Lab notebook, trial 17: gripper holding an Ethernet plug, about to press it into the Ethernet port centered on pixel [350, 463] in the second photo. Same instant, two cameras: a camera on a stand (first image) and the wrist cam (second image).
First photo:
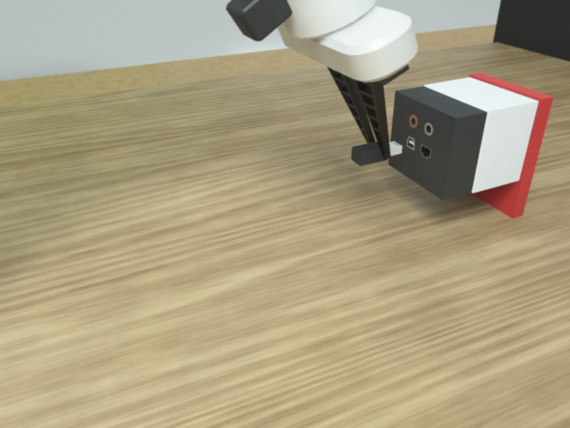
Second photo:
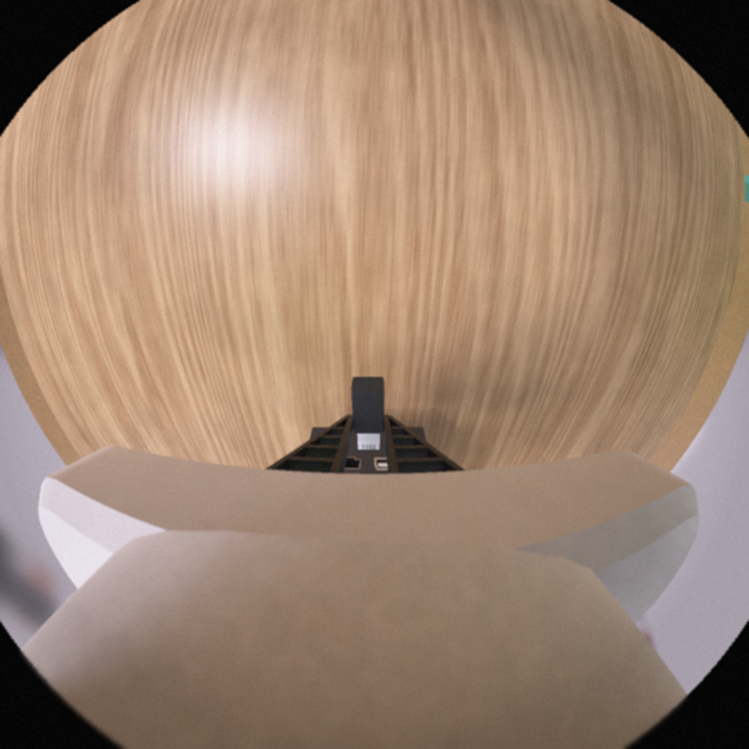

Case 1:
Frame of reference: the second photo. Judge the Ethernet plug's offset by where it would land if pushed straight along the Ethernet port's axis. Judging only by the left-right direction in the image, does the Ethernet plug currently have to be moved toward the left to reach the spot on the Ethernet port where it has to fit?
Yes

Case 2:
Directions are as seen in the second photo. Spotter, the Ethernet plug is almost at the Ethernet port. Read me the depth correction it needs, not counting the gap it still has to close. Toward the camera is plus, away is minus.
-3.9 mm
